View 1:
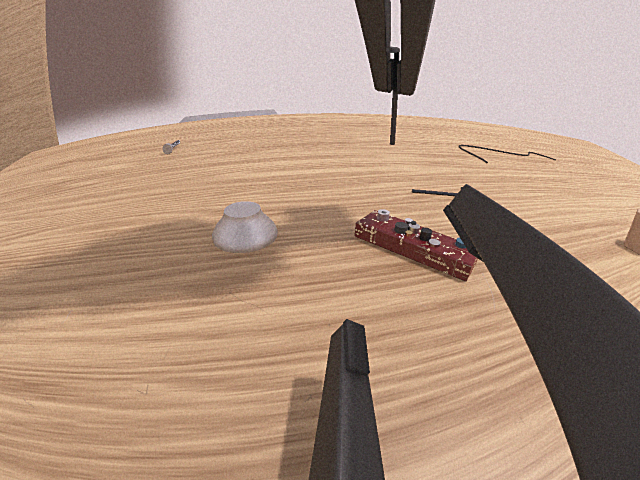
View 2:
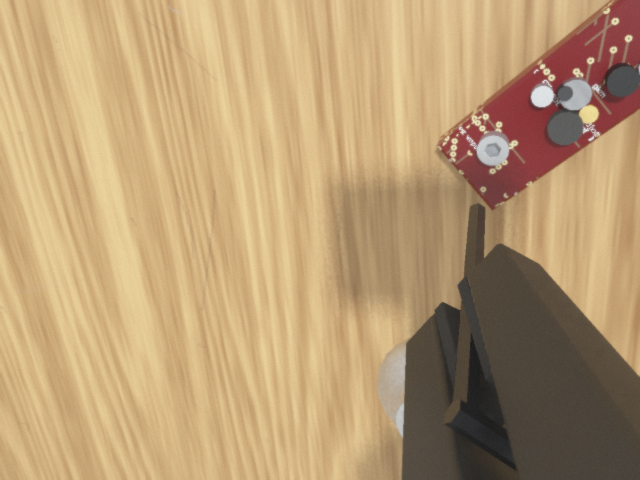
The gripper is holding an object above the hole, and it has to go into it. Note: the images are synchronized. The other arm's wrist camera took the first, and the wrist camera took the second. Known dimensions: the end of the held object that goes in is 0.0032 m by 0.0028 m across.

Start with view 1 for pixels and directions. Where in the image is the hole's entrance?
[383, 212]
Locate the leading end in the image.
[392, 144]
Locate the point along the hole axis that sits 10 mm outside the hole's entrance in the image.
[385, 197]
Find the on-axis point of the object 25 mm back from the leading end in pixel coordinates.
[394, 102]
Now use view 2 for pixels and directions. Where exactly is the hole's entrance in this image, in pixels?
[492, 150]
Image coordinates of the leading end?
[477, 210]
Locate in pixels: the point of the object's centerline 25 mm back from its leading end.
[472, 279]
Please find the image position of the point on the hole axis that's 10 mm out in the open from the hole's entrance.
[490, 162]
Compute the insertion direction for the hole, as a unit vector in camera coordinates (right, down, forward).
[0.30, -0.40, 0.87]
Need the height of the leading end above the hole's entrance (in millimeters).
43.1
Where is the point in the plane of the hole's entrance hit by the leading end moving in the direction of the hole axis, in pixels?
[490, 147]
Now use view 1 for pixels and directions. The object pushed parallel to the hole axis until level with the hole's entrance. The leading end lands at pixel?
[384, 211]
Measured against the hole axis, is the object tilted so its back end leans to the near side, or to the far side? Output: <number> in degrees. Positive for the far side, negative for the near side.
-4.0
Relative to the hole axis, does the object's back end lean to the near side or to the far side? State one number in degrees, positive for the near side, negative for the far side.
4.0
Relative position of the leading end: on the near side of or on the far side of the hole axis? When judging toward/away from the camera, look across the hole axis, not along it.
Far side
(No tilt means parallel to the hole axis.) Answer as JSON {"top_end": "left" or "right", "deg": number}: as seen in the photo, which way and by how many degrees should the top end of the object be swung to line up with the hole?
{"top_end": "right", "deg": 1.9}
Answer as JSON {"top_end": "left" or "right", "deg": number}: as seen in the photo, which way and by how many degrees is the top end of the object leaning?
{"top_end": "left", "deg": 1.9}
